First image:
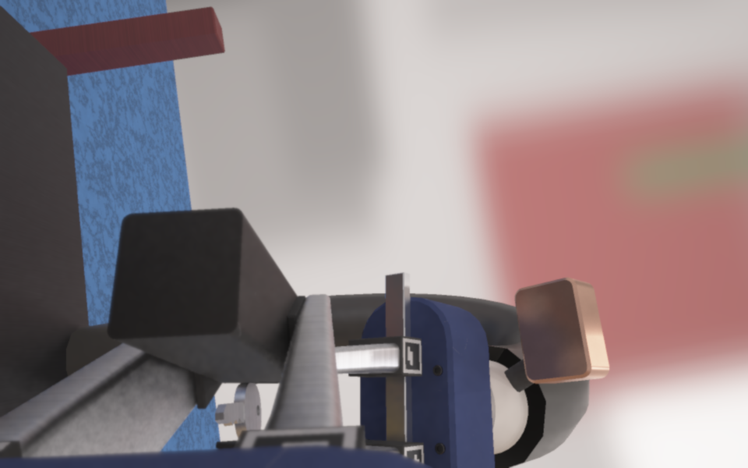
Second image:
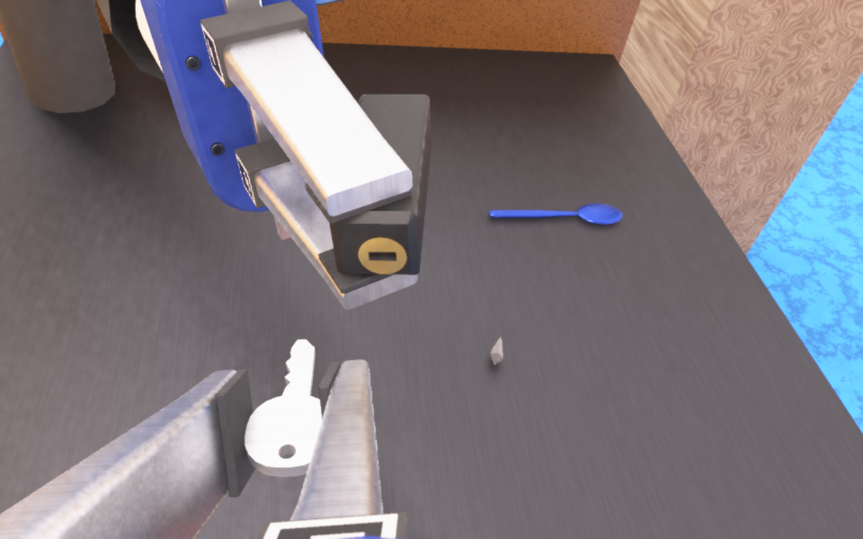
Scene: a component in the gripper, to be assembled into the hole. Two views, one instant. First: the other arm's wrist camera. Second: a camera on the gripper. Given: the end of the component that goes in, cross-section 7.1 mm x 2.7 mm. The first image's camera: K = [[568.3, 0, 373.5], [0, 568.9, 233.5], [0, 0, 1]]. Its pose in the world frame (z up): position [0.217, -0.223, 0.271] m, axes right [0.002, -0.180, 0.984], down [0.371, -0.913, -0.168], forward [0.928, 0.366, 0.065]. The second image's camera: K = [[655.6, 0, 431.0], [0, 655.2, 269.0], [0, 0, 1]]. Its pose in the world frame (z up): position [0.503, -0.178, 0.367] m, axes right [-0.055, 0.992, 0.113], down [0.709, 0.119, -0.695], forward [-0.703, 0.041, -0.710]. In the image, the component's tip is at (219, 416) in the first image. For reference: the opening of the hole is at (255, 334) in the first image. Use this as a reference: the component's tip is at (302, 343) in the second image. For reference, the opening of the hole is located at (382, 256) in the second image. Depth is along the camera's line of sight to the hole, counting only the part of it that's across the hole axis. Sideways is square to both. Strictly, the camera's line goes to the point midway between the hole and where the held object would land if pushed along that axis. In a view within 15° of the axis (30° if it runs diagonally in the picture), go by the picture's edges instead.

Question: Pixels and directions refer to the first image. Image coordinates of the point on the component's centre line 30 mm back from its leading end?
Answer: (249, 411)
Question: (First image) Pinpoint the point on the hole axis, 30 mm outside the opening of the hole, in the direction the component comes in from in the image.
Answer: (276, 352)
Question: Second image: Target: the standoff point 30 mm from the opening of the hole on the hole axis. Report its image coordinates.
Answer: (369, 340)
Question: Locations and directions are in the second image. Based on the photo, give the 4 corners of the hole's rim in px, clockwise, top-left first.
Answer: (368, 251), (396, 252), (396, 260), (369, 260)
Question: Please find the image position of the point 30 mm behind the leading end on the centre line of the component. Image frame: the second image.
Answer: (290, 438)
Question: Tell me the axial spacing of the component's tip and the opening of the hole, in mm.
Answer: 18.7 mm
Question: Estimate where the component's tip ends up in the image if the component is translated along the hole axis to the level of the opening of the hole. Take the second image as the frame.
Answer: (314, 293)
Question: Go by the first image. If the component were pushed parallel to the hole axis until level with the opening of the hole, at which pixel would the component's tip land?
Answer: (198, 411)
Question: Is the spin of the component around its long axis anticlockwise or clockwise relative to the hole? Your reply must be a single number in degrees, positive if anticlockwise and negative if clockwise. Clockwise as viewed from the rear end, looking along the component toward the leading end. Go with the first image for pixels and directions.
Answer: -3
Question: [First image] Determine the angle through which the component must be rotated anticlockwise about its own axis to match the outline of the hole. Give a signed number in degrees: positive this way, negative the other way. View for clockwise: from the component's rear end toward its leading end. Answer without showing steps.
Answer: 3
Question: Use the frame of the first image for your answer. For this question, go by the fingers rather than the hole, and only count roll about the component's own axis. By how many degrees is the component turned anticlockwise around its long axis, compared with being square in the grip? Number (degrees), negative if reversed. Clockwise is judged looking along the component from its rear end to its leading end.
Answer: -6
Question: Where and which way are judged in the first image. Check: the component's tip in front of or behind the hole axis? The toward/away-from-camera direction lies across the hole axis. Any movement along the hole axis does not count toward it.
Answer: Behind
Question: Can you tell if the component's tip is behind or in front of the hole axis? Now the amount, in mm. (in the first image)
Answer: Behind, 4.0 mm
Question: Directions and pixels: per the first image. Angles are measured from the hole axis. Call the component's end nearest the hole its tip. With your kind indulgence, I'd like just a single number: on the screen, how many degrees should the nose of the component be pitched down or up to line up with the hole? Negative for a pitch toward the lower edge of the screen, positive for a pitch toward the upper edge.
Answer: +7°
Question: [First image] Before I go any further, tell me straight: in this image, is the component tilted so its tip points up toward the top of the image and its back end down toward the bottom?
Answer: No
